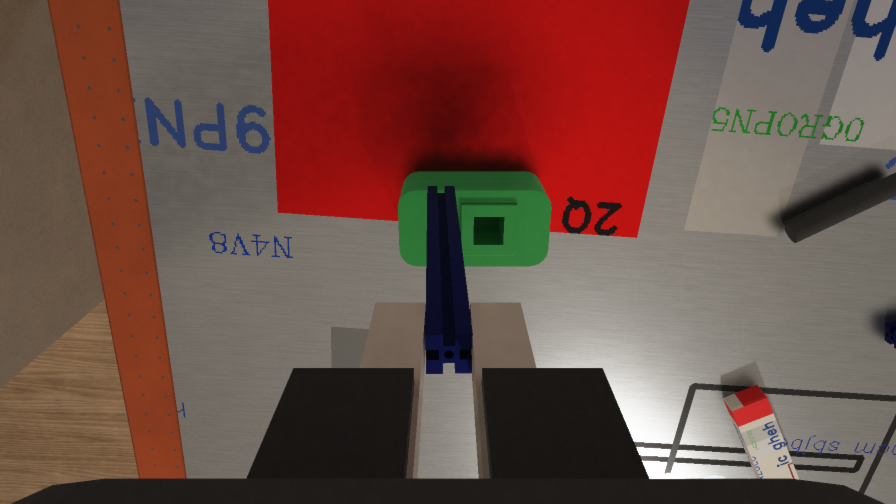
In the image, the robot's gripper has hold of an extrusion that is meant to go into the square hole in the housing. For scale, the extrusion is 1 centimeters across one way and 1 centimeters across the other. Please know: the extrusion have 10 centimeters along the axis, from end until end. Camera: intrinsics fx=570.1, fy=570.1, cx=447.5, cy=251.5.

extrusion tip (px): (440, 198)
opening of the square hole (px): (488, 231)
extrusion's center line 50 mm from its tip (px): (443, 255)
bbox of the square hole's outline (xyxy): [473, 216, 504, 245]
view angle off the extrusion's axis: 19°
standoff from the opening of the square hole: 8.0 mm
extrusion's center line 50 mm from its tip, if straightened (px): (439, 251)
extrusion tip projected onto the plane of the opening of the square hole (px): (441, 192)
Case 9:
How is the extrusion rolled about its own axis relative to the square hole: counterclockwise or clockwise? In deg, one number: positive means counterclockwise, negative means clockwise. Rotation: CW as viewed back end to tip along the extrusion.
0
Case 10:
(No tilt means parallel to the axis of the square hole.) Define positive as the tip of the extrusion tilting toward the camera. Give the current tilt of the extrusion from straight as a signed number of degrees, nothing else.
2
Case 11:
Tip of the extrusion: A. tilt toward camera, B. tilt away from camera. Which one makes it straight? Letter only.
B
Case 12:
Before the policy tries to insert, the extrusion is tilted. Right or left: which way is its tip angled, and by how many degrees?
Left, 2 degrees
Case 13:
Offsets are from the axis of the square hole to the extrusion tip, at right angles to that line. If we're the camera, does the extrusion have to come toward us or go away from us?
away from us
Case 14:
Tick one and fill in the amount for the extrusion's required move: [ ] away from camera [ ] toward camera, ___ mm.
Away from camera, 17.7 mm
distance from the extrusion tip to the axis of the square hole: 24.7 mm
